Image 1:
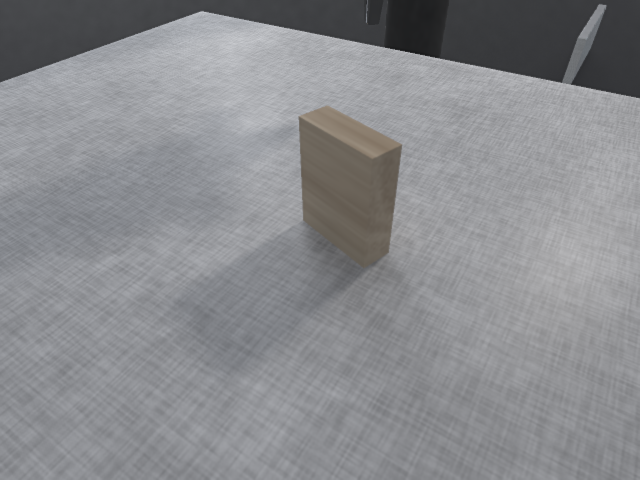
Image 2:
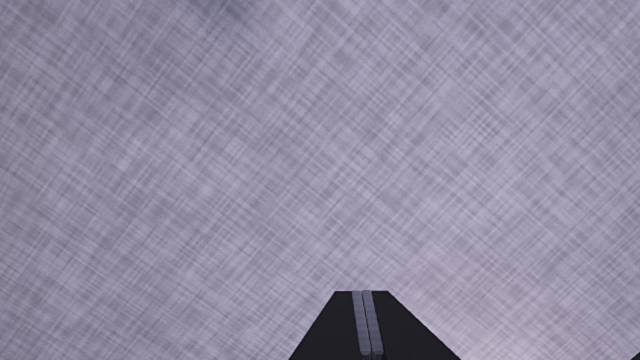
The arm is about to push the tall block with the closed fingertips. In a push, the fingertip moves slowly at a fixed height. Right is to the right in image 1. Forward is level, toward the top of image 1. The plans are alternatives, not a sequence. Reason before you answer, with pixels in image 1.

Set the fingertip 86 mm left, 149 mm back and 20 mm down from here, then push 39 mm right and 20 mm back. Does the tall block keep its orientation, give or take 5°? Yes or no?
Center of mass: (345, 187)
Path: (241, 140) to (309, 158)
The line of the push goes through the center of mass.
That leaves almost no lever to turn it.
Answer: Yes

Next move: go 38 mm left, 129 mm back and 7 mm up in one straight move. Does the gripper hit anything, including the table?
Path of the gripper's tip: (371, 22) to (325, 80)
Height above the table: 67 mm to 74 mm
Nothing is in the way.
Answer: No
